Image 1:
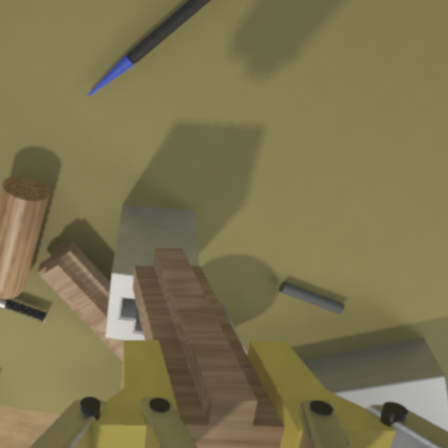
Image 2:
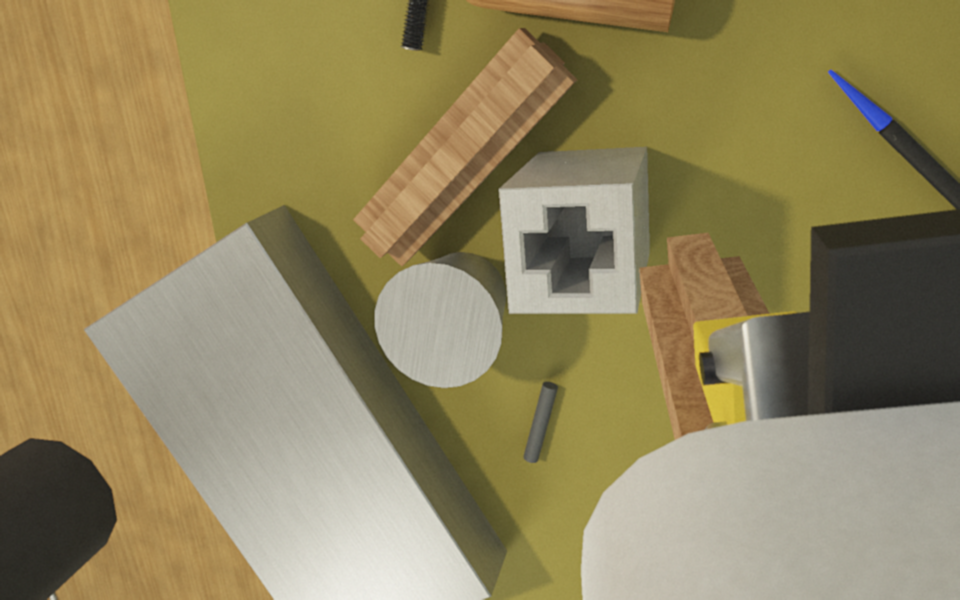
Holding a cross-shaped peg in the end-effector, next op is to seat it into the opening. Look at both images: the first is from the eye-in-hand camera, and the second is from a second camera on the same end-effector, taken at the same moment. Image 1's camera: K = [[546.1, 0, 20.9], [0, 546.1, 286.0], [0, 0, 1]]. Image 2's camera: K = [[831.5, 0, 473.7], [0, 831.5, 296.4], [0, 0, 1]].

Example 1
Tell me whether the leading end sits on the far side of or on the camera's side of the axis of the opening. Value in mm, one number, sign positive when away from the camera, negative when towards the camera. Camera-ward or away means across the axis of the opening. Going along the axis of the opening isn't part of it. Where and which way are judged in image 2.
-8

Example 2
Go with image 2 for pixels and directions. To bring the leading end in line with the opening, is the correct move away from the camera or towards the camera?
away

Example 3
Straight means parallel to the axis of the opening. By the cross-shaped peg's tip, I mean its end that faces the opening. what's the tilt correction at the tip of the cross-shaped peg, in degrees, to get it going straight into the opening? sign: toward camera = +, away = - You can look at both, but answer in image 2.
-5°

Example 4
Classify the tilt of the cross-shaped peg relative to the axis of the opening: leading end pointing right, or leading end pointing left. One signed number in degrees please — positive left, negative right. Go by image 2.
11

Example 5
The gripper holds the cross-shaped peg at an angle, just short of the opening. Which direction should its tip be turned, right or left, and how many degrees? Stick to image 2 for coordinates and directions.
Right, 11 degrees

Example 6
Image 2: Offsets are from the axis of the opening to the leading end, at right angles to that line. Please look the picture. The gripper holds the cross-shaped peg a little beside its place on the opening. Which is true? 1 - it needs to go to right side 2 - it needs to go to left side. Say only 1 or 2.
2

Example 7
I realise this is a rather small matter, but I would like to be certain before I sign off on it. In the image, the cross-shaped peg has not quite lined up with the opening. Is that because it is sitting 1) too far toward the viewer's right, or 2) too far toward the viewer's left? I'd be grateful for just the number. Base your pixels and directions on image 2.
1

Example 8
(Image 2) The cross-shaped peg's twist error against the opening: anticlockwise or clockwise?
The twist error is anticlockwise.
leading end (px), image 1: [165, 277]
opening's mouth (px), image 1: [149, 312]
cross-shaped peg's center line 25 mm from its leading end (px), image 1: [177, 309]
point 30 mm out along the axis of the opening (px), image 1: [147, 358]
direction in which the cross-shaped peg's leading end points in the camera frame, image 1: [0.07, -0.45, 0.89]
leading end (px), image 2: [689, 279]
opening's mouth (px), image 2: [568, 251]
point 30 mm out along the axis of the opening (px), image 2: [550, 284]
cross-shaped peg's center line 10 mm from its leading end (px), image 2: [696, 298]
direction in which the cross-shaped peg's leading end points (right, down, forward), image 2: [0.07, -0.45, 0.89]
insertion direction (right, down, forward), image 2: [0.25, -0.32, 0.91]
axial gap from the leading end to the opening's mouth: 20 mm
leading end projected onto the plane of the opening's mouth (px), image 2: [690, 257]
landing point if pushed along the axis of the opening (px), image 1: [166, 249]

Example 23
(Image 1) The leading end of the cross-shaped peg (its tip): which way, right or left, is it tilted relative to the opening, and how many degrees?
Left, 9°

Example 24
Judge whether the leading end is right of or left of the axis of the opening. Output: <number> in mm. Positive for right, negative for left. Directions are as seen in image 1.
6

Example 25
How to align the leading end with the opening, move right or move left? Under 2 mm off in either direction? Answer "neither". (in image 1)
left
